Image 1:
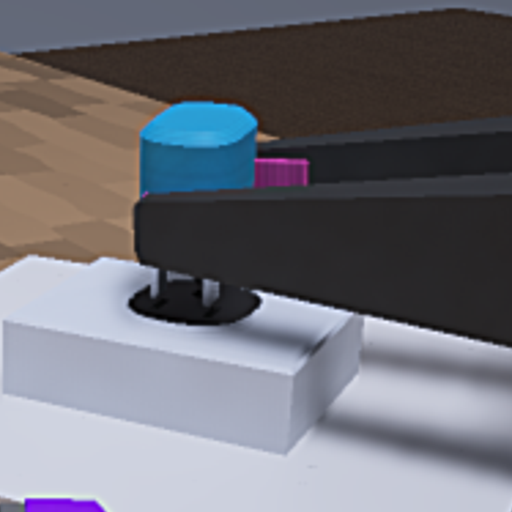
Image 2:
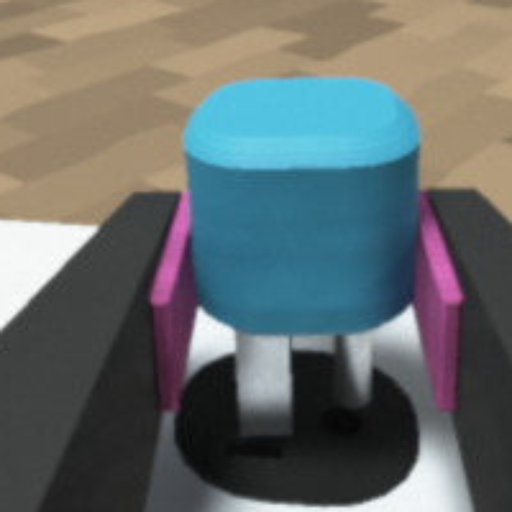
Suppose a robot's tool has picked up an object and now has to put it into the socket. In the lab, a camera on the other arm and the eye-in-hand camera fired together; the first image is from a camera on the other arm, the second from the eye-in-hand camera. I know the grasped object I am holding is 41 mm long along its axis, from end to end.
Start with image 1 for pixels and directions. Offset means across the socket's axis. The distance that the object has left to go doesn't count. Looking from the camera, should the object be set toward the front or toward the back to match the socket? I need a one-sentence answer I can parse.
It should be set toward the front.
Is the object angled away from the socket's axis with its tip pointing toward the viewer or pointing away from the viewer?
away
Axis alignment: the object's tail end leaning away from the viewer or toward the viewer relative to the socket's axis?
toward
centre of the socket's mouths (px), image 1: x=194, y=301
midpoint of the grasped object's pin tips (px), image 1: x=192, y=289
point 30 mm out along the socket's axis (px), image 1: x=202, y=175
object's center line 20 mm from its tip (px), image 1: x=195, y=208
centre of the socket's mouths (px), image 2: x=296, y=418
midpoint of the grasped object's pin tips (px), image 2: x=307, y=398
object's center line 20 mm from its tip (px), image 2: x=304, y=267
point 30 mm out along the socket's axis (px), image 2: x=311, y=214
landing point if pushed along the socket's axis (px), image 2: x=306, y=413
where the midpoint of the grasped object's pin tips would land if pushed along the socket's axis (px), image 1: x=192, y=299
